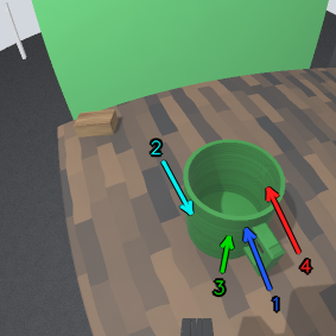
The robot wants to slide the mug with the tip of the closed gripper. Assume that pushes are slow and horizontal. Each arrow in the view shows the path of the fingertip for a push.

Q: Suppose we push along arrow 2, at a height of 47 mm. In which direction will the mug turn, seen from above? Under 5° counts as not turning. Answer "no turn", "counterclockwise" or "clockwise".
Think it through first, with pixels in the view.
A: The push goes from (163, 162) to (190, 212).
In the view, it goes mostly down.
The center of mass is at (232, 211). Projected to the push's height, it's at (234, 202).
The push's line passes left of the center of mass.
Pushing down, left of the center of mass, turns it counterclockwise.
Answer: counterclockwise
